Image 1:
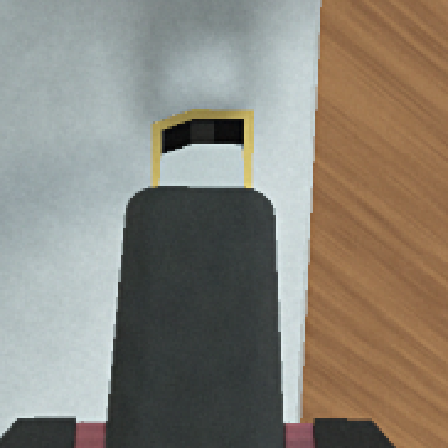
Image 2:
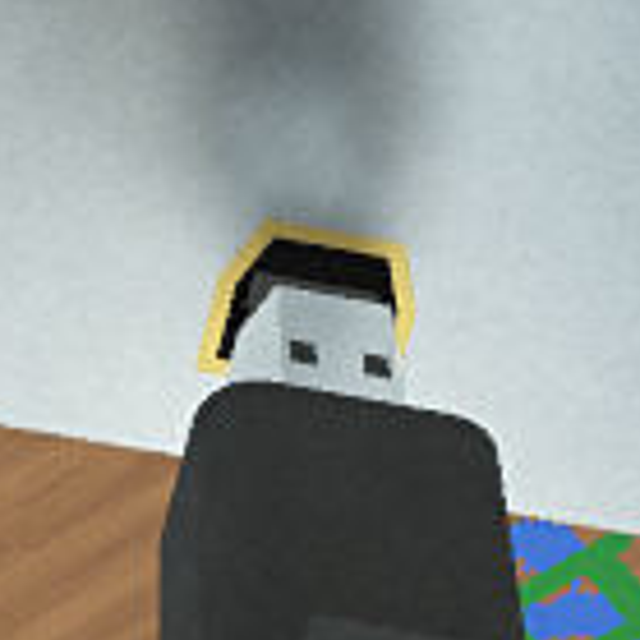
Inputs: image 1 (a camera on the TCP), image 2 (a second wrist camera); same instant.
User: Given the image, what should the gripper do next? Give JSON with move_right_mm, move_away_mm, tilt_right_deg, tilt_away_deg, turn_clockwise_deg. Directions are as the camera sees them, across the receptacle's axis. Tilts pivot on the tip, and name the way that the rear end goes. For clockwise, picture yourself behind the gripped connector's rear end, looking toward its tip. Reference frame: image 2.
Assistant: {"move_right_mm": 0.1, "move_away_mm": 0.0, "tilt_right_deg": 0, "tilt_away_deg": 0, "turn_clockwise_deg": 0}
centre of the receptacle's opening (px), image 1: [202, 157]
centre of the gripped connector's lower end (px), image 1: [201, 181]
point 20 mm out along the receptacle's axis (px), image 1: [199, 279]
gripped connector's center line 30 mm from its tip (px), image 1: [196, 383]
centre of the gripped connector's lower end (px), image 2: [316, 356]
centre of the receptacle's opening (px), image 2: [313, 310]
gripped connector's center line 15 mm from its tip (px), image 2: [329, 541]
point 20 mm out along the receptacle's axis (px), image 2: [333, 554]
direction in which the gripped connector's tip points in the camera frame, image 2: [-0.05, -0.61, 0.79]
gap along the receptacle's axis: 4.1 mm
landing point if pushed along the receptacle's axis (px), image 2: [312, 310]
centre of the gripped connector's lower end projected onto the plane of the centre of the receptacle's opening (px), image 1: [202, 158]
